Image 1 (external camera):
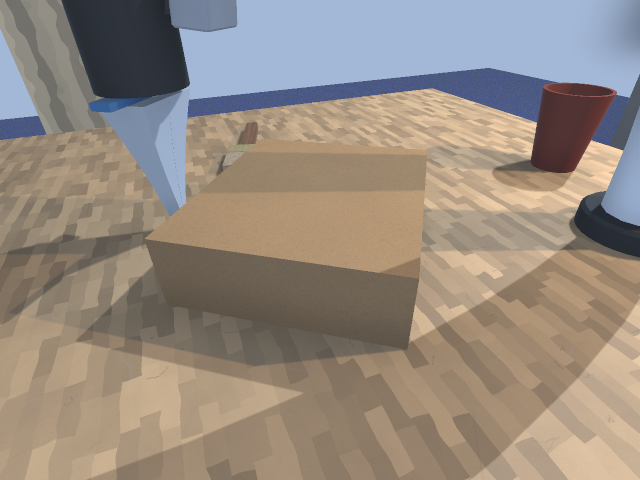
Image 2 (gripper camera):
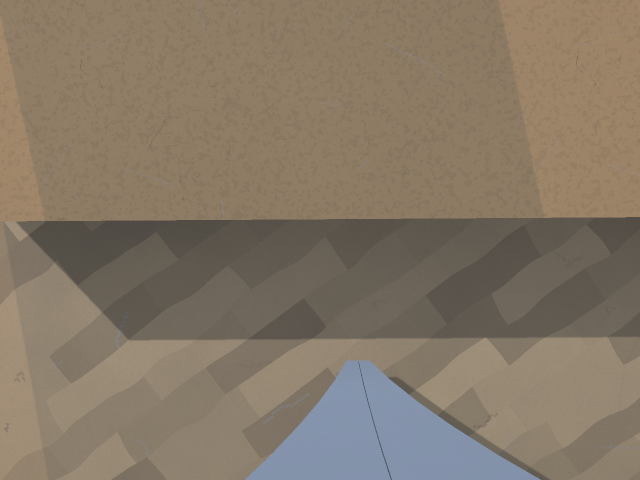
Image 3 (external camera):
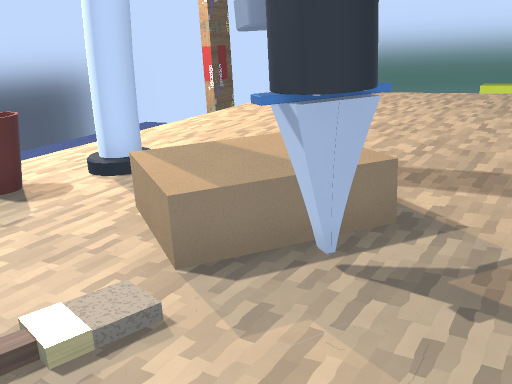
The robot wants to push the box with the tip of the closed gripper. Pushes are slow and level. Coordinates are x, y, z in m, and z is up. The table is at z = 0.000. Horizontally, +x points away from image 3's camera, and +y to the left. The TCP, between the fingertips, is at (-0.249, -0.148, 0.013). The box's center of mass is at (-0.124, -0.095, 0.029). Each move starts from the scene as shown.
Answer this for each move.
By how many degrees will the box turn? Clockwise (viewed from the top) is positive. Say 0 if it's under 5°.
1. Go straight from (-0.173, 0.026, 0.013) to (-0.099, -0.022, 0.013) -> 18
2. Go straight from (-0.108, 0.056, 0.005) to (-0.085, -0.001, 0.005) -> 10
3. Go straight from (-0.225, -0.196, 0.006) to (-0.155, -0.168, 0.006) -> -9
